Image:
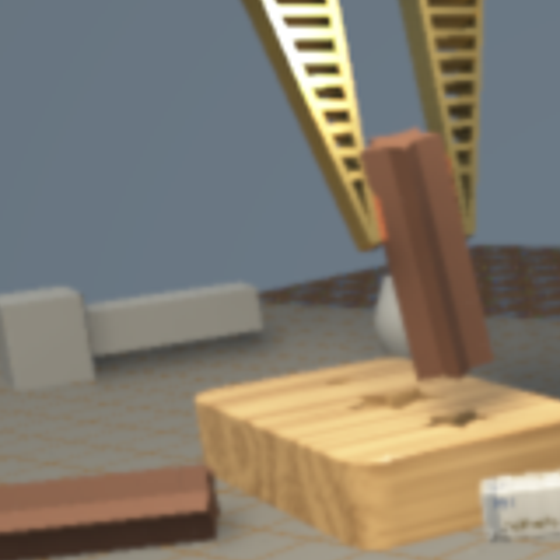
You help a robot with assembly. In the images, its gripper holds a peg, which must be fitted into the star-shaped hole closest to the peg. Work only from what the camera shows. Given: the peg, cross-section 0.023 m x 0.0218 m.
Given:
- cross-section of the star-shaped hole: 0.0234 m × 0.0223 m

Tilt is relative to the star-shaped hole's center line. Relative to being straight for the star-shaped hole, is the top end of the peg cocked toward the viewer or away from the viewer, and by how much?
Toward the viewer, 9°

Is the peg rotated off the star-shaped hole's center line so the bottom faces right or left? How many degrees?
right, 7°

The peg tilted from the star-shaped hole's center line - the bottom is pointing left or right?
right

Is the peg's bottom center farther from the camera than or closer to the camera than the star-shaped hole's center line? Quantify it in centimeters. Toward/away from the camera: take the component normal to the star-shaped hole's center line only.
Hard to tell from this view: somewhere between 1.50 cm closer and 0.50 cm farther. I'd look again from closer, or from another side.

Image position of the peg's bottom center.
x=453, y=367

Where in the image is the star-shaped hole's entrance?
x=456, y=419

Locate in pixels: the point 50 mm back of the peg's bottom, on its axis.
x=413, y=203

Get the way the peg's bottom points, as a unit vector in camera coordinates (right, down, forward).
[0.16, 0.90, 0.40]

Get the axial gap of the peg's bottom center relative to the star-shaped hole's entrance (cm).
1.62 cm

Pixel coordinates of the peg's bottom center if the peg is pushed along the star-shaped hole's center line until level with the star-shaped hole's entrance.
x=460, y=421
